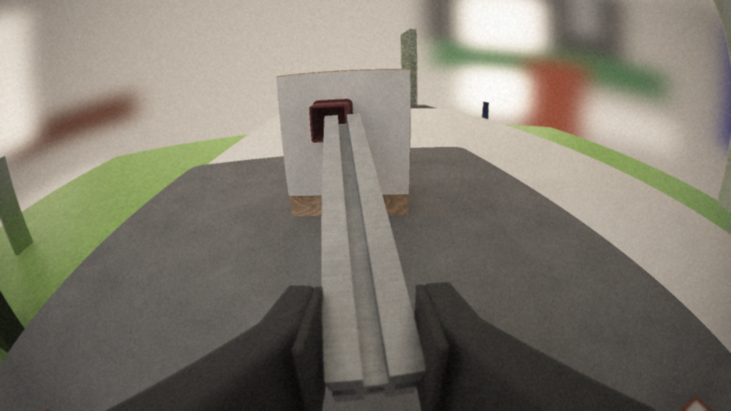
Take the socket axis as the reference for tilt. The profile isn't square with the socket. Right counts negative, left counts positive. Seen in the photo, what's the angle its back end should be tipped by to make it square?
8.1°
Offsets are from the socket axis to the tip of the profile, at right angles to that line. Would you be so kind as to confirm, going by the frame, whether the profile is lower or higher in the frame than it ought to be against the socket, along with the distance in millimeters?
Lower, 2.1 mm
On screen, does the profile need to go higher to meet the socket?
Yes
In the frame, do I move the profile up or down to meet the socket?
up
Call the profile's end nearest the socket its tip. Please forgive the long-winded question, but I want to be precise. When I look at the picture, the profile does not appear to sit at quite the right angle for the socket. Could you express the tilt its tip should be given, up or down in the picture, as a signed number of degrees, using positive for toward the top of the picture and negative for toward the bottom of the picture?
-13.3°
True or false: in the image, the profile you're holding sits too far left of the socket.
False
